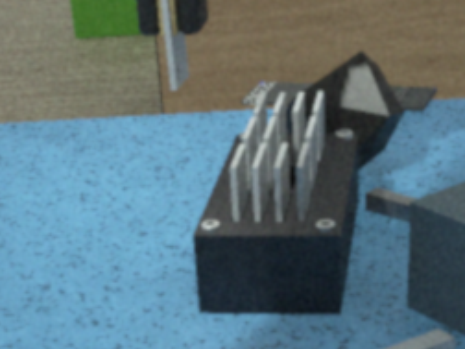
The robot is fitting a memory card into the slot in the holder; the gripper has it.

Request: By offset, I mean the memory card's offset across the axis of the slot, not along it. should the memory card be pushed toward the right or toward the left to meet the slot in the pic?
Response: toward the right

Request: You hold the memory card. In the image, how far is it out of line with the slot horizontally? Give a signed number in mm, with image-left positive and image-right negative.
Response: +40 mm

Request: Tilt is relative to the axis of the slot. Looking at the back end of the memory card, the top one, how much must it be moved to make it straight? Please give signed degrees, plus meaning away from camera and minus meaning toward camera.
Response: -5°

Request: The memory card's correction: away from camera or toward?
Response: Toward the camera.
